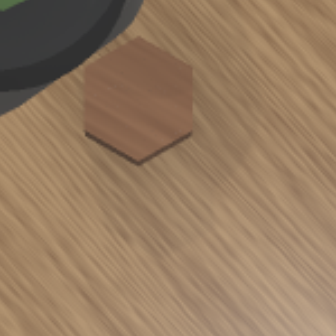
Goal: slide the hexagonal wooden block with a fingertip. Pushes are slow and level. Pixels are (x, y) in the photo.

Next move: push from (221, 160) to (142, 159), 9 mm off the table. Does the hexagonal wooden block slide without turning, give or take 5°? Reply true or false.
false
